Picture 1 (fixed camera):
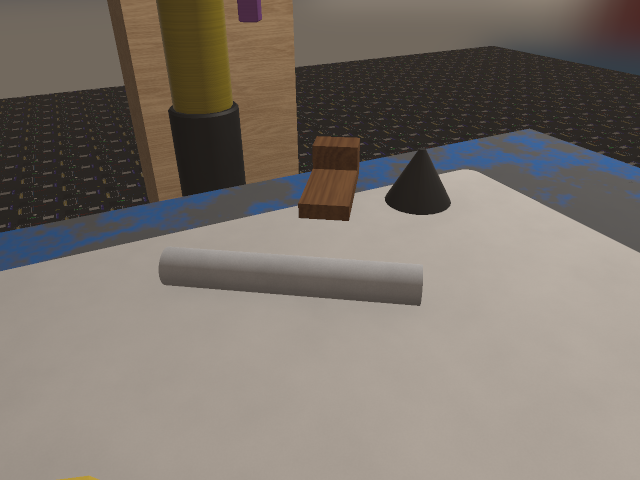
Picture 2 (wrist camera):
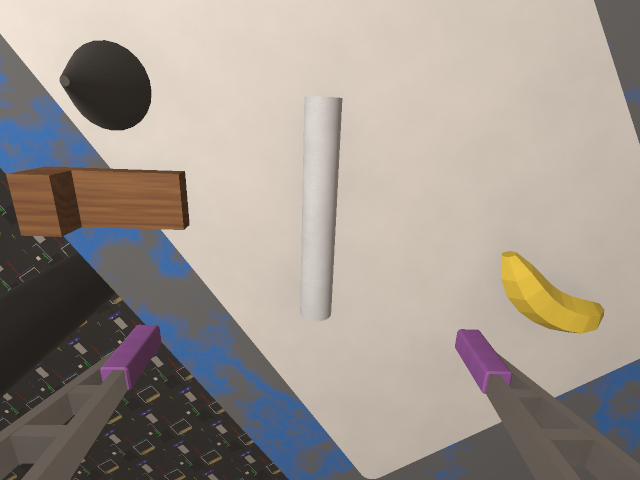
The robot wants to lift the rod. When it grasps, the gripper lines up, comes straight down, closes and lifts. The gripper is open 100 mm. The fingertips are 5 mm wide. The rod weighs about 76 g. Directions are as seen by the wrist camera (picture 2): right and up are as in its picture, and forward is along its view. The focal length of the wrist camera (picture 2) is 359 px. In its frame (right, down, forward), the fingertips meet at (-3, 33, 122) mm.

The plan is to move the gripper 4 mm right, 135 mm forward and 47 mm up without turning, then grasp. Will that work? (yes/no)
no
